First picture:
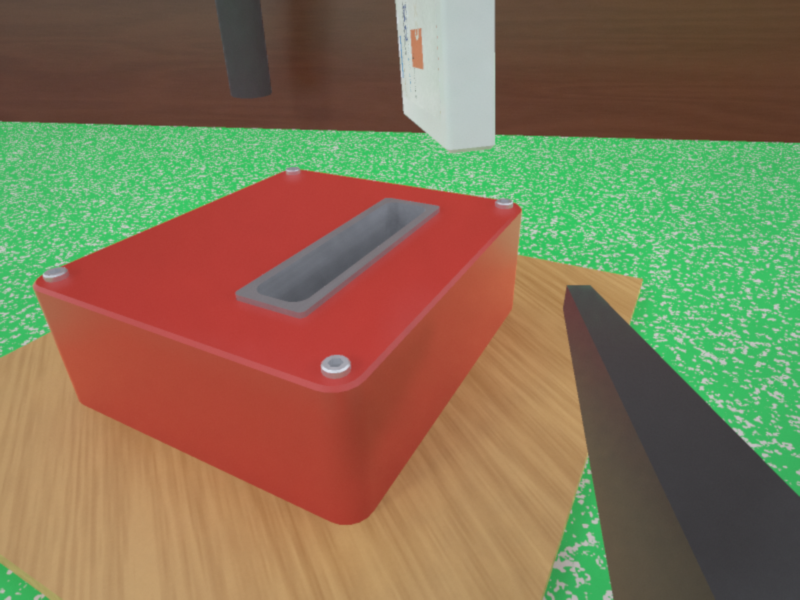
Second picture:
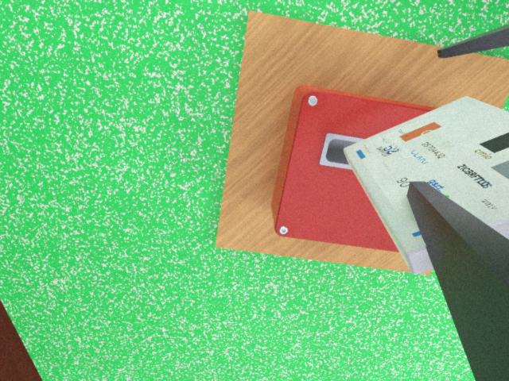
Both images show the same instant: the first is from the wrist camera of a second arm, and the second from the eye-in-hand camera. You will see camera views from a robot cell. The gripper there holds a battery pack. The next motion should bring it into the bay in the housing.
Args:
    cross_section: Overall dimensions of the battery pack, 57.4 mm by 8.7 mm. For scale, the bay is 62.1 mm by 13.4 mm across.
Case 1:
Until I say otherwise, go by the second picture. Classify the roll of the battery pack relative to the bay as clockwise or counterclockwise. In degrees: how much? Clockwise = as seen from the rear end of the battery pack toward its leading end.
counterclockwise, 36°

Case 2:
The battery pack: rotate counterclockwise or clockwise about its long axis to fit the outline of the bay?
clockwise

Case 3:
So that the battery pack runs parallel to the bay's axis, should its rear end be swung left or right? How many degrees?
right, 3°

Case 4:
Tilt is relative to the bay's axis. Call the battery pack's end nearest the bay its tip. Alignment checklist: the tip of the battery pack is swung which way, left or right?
right

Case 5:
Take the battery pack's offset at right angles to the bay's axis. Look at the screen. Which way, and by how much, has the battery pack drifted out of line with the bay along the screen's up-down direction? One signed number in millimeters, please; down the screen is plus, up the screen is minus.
-22 mm

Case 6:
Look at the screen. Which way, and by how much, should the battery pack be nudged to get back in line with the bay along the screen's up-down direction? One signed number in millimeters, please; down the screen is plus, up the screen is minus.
+22 mm

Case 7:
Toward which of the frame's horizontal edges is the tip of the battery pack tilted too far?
Toward the top edge

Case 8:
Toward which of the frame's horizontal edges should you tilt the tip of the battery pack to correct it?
Toward the bottom edge

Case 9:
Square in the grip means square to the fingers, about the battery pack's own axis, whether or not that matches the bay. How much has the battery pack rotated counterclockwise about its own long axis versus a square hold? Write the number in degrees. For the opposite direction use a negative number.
+26
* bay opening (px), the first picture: (353, 243)
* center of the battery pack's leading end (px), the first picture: (440, 128)
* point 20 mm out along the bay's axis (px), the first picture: (347, 165)
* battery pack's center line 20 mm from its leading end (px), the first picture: (435, 26)
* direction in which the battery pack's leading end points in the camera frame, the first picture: [0.08, 0.90, 0.43]
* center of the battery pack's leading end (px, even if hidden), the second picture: (404, 130)
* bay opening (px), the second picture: (380, 158)
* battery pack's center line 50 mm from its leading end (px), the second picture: (460, 175)
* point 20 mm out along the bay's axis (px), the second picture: (394, 169)
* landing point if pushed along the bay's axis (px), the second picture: (381, 119)
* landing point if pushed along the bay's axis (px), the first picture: (438, 249)

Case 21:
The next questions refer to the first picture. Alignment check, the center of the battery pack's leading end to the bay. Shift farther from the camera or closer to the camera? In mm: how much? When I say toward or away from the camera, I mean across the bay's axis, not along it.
farther, 5 mm

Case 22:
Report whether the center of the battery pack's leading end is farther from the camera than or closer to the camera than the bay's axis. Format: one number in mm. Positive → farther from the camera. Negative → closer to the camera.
-5
